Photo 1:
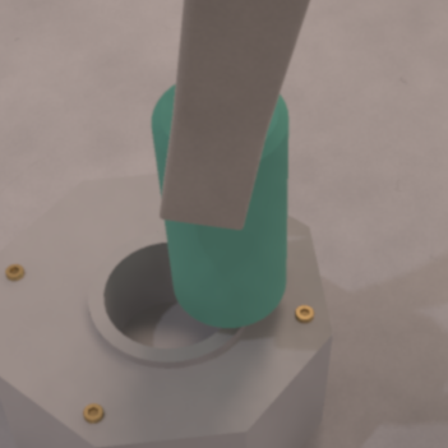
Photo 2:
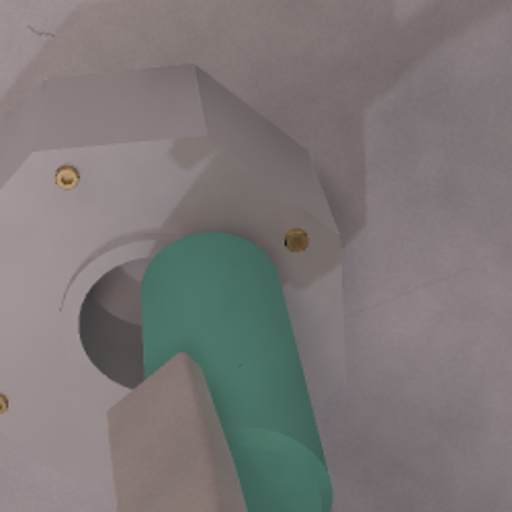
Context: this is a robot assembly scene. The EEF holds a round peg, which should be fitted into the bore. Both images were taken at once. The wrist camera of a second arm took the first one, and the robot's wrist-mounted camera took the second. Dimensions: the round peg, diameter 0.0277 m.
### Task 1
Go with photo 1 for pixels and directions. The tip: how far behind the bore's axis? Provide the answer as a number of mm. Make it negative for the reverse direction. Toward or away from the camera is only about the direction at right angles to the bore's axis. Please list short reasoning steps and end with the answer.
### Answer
Photo 1: tip at [230, 285], bore at [170, 293]
Photo 2: tip at [209, 286], bore at [158, 326]
Let g be the gap along the axis, d the offset away from photo 1's camera, and s the offset to the right in photo 1
s ≈ 14.8 mm
In photo 1 it looks 0.8 mm out along the axis: 0.6 g + 0.8 d - 0.04 s = 0.8
In photo 2 it looks -7.6 mm out along the axis: 0.54 g - 0.61 d - 0.58 s = -7.6
Solving: g = 2.1 mm, d = 0.2 mm
So: 0.2
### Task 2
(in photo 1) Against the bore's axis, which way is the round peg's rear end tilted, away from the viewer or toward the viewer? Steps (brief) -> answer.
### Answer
If it were straight, the round peg would be seen about 37° from end-on
It's seen about 35° from end-on
Its rear end leans 37 - 35 = 2° toward the viewer, so its tip points away from the viewer
So: toward
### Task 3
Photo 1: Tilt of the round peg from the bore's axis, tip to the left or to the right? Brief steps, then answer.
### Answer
Tip at [230, 285]
20 mm back along its center line: [226, 235]
If it were straight, that would be at [229, 232]
The difference has a component of 2.8 px to the left
At about 4.33 px/mm, that's 2.8 / 4.33 = 0.6 mm
Its rear end leans asin(0.6 / 20) = 2° that way, so its tip points to the right
So: right
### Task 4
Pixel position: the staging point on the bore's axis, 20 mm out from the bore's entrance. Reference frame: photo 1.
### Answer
[165, 241]
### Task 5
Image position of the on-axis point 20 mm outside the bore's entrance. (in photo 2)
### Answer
[161, 384]
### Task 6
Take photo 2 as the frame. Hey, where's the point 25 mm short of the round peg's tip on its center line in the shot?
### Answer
[220, 363]
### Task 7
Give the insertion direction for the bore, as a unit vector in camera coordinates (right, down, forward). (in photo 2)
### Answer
[0.10, -0.36, 0.93]
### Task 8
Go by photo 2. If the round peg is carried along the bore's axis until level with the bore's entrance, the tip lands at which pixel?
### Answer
[208, 281]
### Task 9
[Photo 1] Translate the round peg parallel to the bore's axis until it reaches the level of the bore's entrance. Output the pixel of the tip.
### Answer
[230, 290]
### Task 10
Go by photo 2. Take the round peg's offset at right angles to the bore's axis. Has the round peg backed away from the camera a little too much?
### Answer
No
